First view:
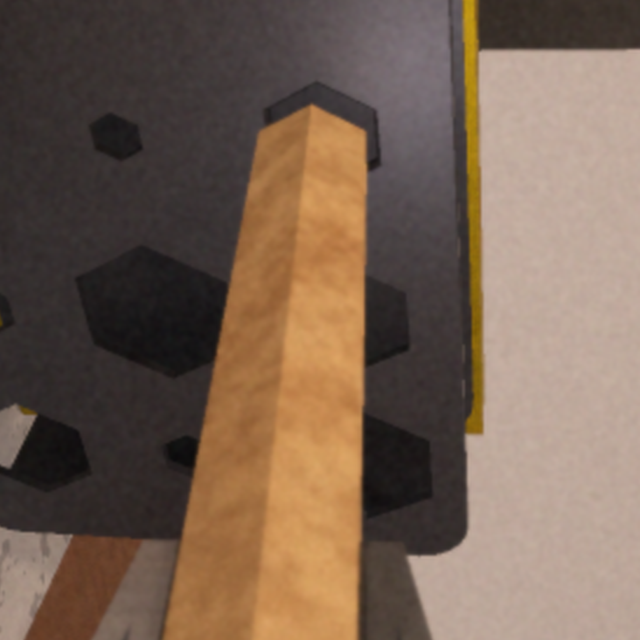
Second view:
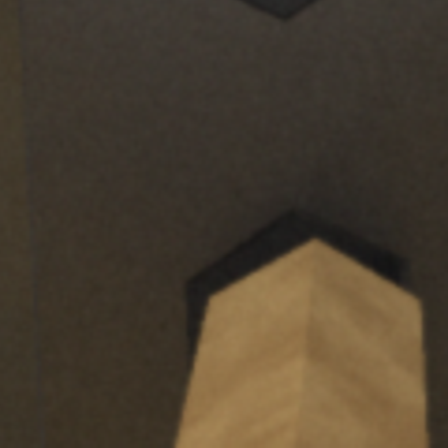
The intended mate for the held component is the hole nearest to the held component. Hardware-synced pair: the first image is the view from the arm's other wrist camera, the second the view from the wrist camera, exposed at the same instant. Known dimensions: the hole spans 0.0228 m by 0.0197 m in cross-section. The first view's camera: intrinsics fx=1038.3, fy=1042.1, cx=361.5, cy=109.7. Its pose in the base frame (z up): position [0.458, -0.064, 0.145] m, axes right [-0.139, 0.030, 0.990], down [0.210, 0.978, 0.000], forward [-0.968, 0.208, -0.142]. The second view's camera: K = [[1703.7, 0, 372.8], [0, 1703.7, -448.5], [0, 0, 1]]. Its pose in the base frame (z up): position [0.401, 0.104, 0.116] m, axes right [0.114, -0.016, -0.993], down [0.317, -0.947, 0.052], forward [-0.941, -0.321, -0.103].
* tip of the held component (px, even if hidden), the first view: (313, 153)
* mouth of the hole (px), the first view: (322, 138)
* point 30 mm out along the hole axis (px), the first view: (294, 239)
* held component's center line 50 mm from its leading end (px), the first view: (295, 343)
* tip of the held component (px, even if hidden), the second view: (314, 353)
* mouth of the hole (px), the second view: (301, 337)
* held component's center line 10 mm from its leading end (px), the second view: (310, 409)
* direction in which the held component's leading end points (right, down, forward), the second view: [0.01, -0.01, 1.00]
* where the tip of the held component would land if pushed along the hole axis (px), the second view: (311, 331)
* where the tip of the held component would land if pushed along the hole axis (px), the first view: (317, 139)

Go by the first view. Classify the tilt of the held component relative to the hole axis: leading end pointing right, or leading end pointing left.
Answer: left

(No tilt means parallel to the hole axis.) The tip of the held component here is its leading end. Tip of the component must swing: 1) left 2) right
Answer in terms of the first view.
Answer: 2

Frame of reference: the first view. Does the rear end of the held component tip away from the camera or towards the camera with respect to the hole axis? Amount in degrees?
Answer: towards, 3°

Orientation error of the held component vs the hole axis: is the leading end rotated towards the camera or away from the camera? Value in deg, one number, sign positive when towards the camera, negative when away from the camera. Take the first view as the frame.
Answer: -3

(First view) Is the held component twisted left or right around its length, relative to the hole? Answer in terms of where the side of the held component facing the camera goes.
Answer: right

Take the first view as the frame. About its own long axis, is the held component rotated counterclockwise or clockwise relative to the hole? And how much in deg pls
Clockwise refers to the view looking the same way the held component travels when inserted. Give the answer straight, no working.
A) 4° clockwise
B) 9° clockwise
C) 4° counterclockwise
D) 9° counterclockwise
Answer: A

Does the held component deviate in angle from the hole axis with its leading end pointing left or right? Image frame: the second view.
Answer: right

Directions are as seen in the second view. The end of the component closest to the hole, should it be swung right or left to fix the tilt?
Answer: It should be swung left.

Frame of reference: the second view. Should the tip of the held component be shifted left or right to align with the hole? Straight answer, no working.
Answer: left

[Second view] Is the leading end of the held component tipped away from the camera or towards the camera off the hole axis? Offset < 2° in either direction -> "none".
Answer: none
